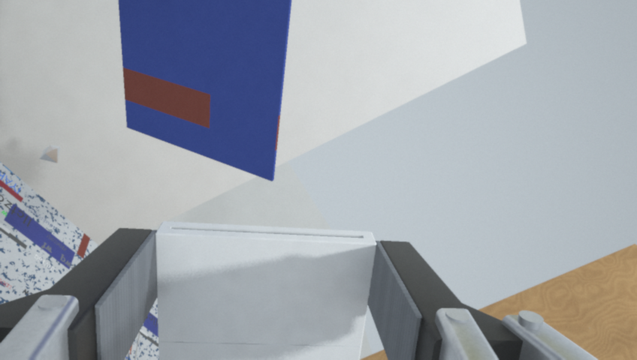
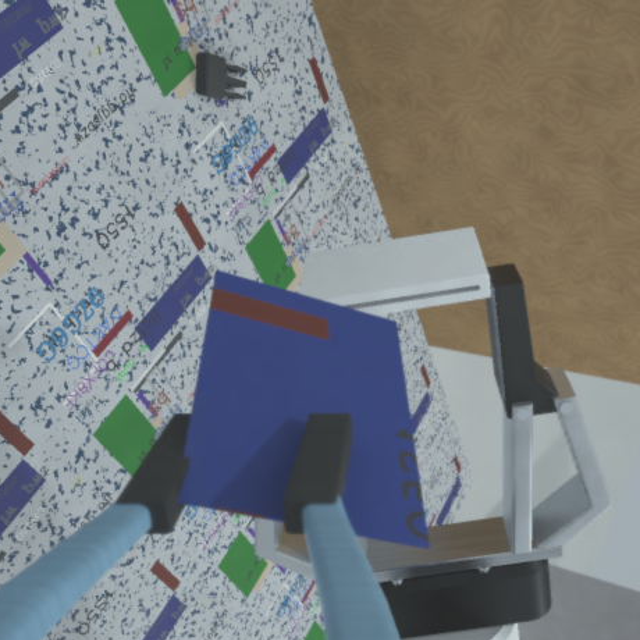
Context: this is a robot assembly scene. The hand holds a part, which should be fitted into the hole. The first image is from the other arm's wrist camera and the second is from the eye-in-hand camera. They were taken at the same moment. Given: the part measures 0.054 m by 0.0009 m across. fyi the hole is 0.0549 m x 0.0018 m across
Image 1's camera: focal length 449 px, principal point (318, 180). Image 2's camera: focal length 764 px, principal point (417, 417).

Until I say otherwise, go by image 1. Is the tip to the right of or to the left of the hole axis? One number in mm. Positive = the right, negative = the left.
-21.7
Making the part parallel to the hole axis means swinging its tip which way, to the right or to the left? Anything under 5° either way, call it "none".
none
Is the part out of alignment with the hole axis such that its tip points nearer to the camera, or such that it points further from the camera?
further
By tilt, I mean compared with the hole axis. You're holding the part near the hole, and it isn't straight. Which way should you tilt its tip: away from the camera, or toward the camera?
toward
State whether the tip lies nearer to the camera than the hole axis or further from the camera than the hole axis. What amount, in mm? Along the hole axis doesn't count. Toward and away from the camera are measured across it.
15.5 mm further
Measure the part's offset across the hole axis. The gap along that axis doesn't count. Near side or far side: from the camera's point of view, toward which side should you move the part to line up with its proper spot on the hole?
Near side
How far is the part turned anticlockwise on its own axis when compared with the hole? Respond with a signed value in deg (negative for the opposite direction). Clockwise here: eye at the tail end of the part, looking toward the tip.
-30
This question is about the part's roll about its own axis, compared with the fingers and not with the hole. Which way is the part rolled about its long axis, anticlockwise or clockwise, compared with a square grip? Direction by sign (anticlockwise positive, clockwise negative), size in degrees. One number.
-23
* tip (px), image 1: (195, 152)
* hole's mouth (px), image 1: (269, 232)
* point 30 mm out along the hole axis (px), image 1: (275, 129)
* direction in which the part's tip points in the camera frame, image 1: [-0.13, 0.88, 0.46]
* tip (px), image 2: (309, 297)
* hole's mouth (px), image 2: (394, 300)
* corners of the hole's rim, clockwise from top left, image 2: (310, 310), (477, 285), (478, 290), (311, 315)
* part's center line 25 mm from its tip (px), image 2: (309, 349)
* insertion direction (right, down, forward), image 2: [-0.05, -0.55, 0.83]
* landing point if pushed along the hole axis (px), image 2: (313, 272)
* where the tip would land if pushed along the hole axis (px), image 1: (195, 209)
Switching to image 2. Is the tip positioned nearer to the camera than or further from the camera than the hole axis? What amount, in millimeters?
8.0 mm nearer
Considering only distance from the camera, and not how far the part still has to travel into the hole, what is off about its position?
It is too close to the camera
